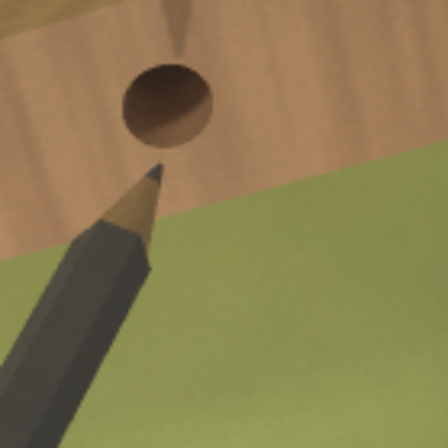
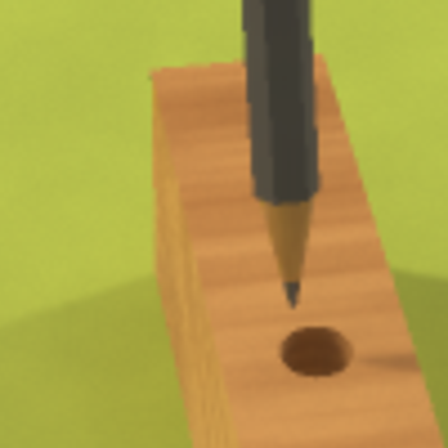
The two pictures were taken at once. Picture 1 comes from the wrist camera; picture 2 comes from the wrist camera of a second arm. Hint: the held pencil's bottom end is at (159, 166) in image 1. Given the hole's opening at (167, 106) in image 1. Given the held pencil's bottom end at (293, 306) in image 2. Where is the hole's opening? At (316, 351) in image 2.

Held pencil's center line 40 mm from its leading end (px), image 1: (15, 431)
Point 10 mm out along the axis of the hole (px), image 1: (169, 157)
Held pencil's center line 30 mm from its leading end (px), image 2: (279, 65)
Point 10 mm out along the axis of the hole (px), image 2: (318, 289)
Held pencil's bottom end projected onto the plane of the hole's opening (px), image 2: (292, 345)
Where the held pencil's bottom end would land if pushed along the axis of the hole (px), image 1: (159, 135)
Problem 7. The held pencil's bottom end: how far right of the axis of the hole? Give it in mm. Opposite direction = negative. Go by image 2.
-3.0
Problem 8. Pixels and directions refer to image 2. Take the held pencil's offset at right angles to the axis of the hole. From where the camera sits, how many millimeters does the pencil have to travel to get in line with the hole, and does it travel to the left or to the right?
3.0 mm, to the right
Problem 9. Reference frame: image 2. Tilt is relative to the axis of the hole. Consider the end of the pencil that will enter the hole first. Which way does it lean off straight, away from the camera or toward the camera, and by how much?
Toward the camera, 19°
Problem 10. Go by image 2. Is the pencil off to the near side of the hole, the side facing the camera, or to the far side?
far
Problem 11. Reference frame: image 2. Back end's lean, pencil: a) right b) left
b
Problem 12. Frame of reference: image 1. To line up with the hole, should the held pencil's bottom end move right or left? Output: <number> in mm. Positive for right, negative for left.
0.9
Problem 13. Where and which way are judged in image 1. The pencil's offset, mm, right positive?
-0.9 mm
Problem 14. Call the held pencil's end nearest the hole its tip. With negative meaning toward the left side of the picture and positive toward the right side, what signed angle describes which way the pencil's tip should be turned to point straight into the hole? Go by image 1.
-19°
